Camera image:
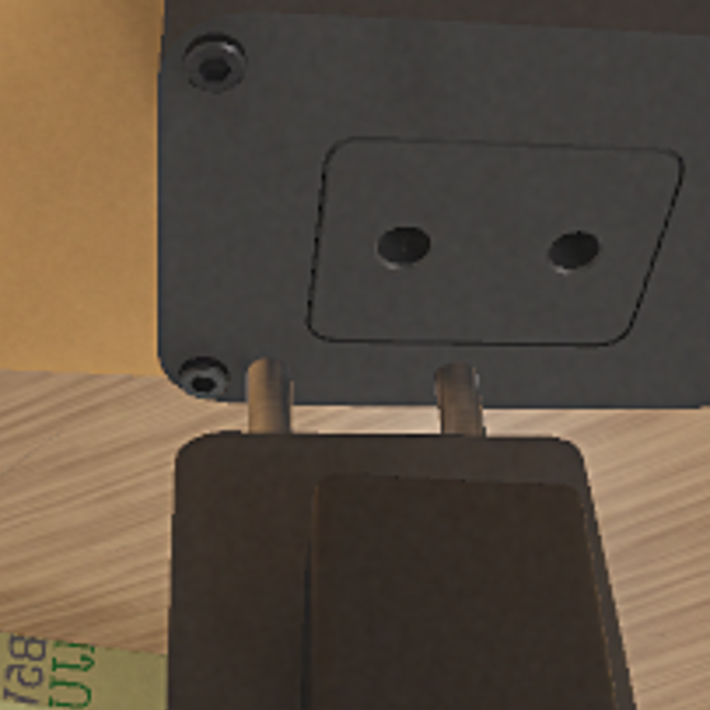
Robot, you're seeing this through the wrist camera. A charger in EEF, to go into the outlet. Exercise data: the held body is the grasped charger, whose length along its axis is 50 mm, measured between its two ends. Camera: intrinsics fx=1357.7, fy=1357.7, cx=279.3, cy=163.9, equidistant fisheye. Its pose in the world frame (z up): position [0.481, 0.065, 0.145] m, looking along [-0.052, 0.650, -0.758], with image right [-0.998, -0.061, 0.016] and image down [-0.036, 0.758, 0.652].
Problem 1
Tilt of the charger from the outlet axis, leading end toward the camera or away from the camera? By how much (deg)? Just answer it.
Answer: away, 2°
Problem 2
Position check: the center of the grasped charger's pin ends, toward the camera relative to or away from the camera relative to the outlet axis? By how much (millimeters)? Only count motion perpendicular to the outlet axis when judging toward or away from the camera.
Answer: away, 0.1 mm
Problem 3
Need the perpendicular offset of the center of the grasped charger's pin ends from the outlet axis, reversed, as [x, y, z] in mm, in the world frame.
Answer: [-14.5, -3.5, 0.0]
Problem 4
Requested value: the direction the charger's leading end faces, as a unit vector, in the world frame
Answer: [0.00, 0.04, -1.00]
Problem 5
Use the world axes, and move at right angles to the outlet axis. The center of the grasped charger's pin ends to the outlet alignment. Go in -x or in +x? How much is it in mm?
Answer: -x, 14.5 mm
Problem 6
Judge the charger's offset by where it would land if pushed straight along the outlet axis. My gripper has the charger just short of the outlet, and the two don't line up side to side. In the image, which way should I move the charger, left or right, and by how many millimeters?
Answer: Right, 15.0 mm
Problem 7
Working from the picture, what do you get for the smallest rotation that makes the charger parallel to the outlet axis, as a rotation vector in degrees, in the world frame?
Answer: [-2, 0, 0]
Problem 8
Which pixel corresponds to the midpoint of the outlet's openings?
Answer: (490, 251)
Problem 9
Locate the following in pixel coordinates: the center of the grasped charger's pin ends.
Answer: (362, 371)
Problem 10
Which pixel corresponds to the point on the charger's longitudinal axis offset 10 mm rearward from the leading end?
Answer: (369, 447)
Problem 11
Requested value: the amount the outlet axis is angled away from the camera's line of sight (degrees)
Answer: 45°
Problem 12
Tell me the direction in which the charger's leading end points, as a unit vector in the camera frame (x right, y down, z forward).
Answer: [-0.02, -0.62, 0.78]
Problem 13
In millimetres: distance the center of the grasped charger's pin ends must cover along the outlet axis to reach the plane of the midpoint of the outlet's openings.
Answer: 14.5 mm
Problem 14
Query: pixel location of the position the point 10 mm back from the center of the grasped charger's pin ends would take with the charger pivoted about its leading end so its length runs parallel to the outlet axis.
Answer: (368, 449)
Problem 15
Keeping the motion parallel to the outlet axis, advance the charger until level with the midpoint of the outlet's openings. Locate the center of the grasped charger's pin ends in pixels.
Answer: (354, 270)
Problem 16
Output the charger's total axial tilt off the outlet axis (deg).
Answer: 2°
